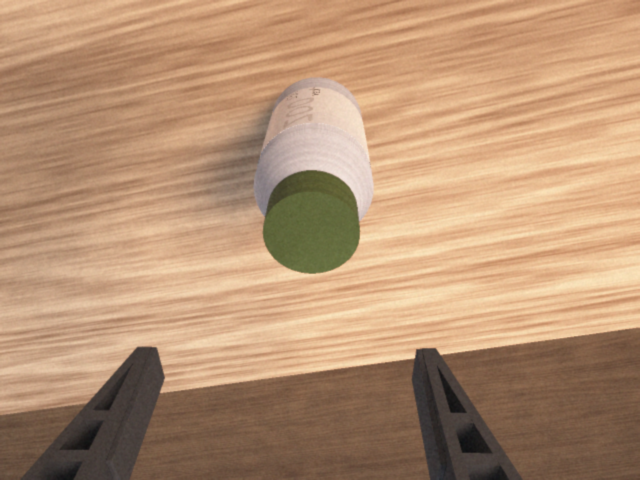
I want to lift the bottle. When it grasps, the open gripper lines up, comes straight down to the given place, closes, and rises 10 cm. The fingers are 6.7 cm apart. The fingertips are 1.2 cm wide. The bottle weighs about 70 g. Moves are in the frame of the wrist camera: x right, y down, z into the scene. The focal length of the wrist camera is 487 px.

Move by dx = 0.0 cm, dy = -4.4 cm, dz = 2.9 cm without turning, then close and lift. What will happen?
It's held firmly, and lifts cleanly.

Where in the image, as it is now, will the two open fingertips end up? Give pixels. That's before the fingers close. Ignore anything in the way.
(190, 203) and (397, 204)

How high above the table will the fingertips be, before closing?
7.0 cm
